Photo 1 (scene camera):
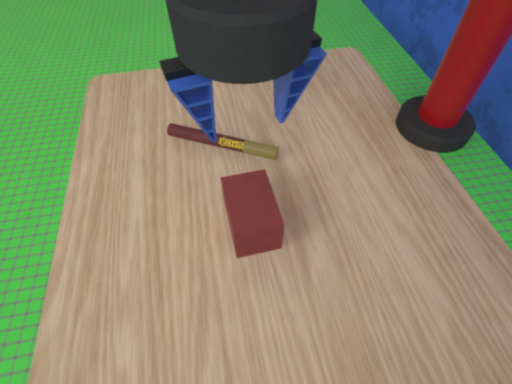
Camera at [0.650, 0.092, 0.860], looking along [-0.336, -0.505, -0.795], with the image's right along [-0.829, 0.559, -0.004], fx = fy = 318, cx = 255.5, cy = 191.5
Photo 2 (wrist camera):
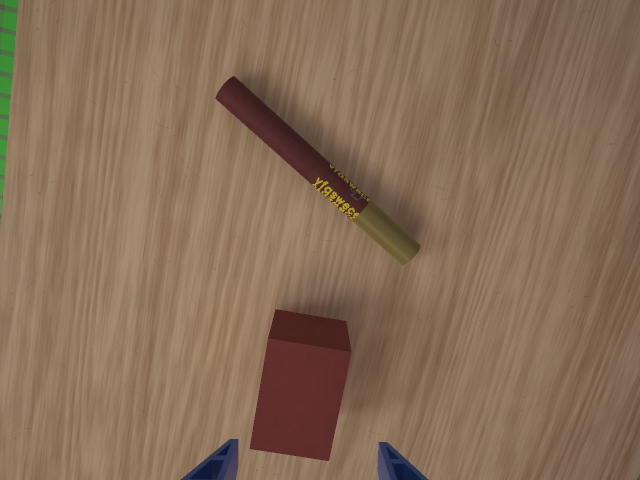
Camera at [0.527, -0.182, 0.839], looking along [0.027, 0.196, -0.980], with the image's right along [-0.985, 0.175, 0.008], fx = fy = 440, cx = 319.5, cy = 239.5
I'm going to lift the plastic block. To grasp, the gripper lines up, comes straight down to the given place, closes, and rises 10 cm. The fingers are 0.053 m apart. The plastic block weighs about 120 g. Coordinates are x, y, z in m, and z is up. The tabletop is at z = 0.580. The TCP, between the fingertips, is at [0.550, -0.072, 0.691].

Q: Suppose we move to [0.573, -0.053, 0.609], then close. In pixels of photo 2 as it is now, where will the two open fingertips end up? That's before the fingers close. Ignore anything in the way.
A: [231, 391] and [324, 393]

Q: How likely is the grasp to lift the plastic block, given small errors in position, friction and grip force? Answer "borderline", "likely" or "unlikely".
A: unlikely

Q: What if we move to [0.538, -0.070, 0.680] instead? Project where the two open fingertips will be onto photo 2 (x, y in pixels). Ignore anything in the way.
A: [274, 433] and [404, 435]

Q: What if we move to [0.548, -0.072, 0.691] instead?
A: [243, 451] and [382, 454]

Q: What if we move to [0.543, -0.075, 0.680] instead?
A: [259, 425] and [390, 428]

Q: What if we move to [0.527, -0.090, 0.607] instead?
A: [297, 315] and [392, 317]

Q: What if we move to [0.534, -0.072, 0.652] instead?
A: [287, 390] and [400, 393]

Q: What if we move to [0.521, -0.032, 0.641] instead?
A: [327, 445] and [431, 447]
